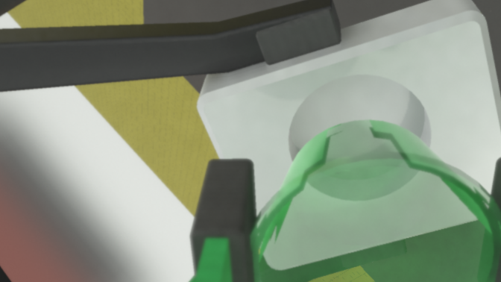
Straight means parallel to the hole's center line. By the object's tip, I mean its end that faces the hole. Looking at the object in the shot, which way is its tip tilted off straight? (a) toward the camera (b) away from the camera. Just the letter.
a
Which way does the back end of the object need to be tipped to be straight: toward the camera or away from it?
The back end needs to be tipped toward the camera.
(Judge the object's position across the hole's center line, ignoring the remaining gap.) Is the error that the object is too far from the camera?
No
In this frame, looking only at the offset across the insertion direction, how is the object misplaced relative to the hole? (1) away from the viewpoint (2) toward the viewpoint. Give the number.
2
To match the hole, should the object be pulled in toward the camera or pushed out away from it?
Pushed out
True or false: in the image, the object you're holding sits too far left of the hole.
True
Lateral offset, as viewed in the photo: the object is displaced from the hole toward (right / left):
Left
